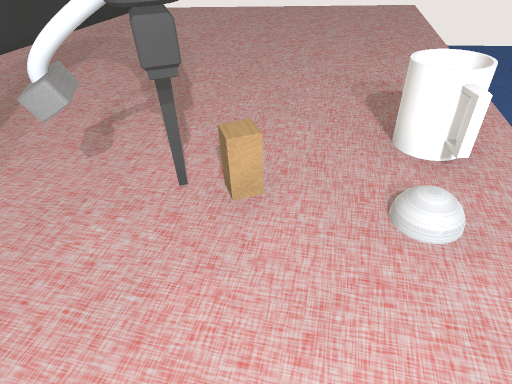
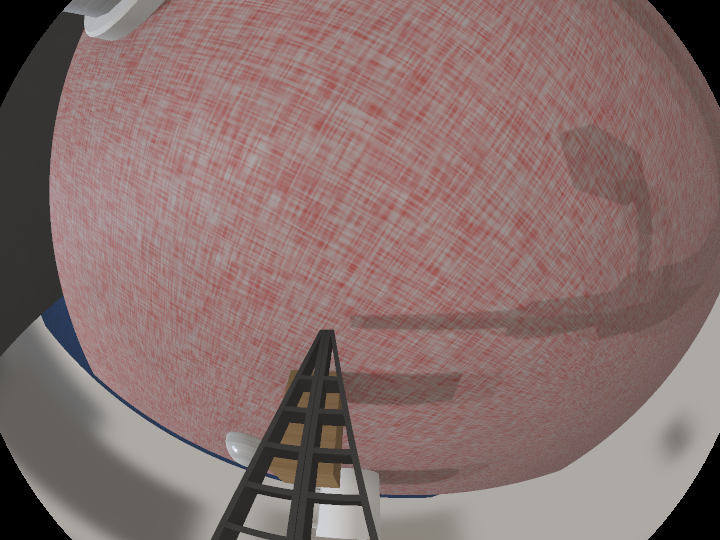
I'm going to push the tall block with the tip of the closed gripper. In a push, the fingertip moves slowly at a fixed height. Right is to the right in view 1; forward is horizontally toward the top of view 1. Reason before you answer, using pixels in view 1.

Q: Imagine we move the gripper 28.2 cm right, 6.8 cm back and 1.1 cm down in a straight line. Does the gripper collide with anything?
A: Path of the gripper's tip: (183, 183) to (504, 228)
Height above the table: 1.2 cm to 0.1 cm
After 4.5 cm, a finger hits the tall block at (225, 136).
Answer: Yes
